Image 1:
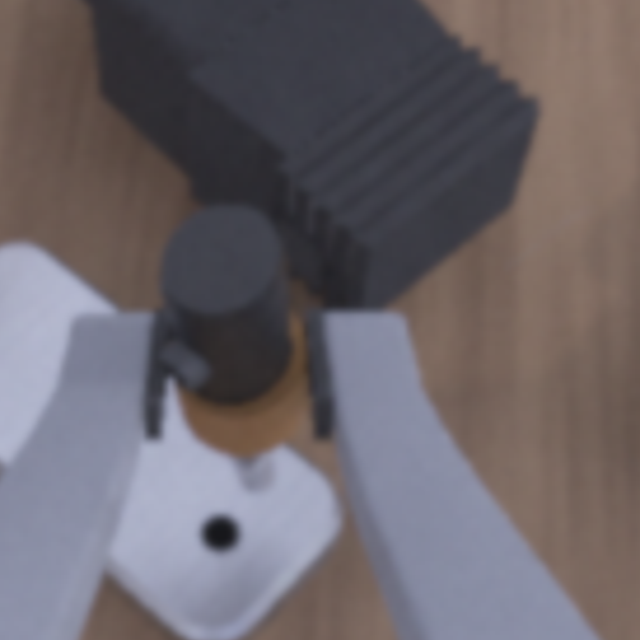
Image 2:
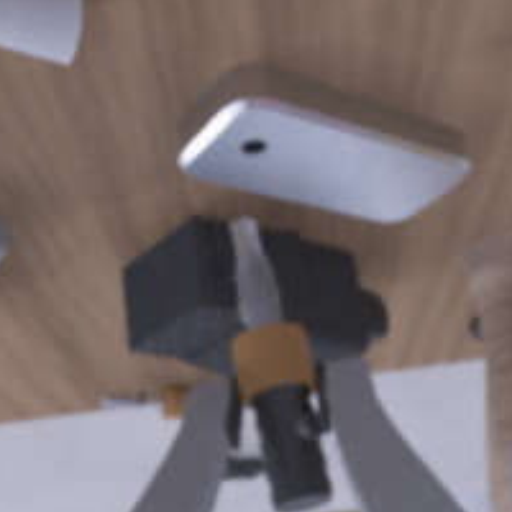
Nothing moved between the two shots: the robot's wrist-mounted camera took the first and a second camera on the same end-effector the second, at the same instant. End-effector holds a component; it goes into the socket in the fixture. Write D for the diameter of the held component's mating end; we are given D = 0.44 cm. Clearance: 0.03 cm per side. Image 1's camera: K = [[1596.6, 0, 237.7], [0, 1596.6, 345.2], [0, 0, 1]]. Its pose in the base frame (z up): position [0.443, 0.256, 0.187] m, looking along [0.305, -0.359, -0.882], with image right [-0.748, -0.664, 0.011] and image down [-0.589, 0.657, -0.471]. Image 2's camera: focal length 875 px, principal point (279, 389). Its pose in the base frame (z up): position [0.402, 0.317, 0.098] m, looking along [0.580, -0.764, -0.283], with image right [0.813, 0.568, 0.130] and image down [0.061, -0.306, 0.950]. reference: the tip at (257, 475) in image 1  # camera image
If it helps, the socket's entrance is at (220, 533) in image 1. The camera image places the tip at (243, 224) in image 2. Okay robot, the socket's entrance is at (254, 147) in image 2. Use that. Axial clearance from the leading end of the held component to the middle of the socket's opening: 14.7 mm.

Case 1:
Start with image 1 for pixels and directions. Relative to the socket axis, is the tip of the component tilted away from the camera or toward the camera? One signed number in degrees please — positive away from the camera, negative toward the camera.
4
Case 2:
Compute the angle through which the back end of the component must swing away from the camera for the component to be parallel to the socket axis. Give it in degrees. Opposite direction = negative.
4
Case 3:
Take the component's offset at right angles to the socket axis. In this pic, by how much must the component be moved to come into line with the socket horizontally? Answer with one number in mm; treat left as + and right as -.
+4.1 mm
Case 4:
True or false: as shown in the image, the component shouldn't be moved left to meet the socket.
False
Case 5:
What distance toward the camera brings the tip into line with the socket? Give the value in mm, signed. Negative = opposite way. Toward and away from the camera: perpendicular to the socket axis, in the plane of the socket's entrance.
1.2
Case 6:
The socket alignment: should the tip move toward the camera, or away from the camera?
toward
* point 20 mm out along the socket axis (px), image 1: (220, 465)
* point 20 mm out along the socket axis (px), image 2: (268, 244)
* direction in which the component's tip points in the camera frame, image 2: [-0.20, -0.91, 0.35]
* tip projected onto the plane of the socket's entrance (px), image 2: (233, 154)
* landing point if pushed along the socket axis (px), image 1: (254, 524)
